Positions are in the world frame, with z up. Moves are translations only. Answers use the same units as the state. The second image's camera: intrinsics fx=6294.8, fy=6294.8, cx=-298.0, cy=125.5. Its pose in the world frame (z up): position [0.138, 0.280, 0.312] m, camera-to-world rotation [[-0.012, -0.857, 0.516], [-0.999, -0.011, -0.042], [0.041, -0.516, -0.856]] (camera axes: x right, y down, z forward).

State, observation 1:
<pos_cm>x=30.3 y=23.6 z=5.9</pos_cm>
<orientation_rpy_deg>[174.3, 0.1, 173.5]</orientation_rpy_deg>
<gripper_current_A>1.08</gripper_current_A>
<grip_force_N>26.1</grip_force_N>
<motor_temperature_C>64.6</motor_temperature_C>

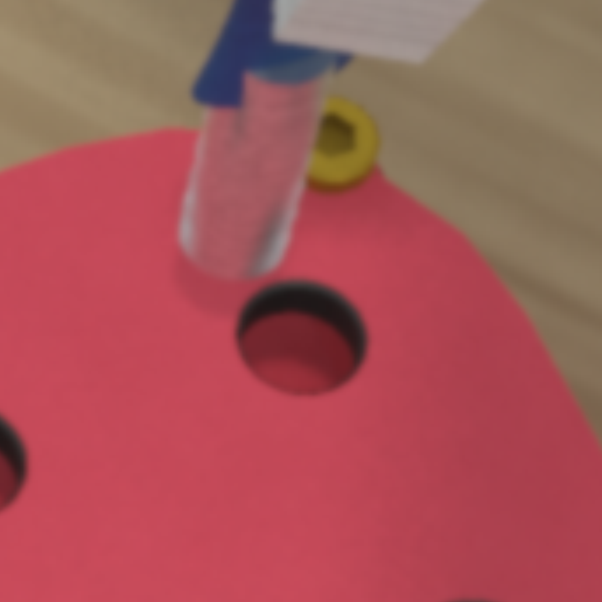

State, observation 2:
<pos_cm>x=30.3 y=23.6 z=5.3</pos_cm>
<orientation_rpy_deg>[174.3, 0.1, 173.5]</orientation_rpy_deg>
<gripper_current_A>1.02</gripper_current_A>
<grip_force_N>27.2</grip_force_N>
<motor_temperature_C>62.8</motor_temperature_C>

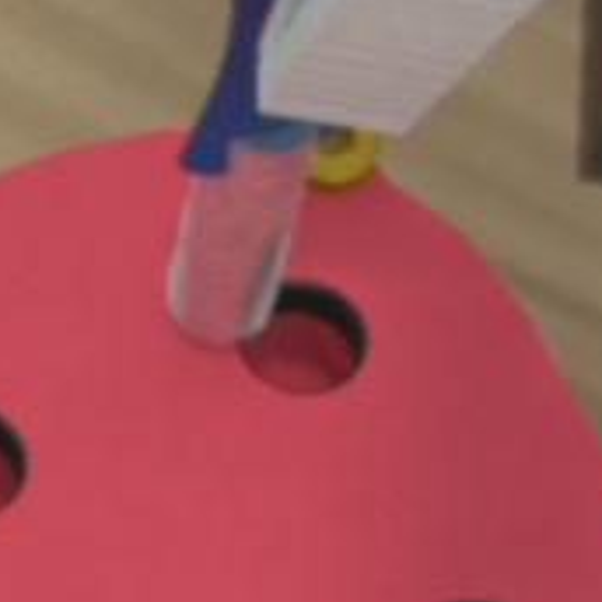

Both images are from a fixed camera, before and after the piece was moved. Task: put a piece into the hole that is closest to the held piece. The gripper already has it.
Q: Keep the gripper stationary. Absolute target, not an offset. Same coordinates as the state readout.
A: x=30.3 y=23.6 z=5.3
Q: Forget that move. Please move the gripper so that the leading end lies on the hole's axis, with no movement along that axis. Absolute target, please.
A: x=30.2 y=23.1 z=5.3
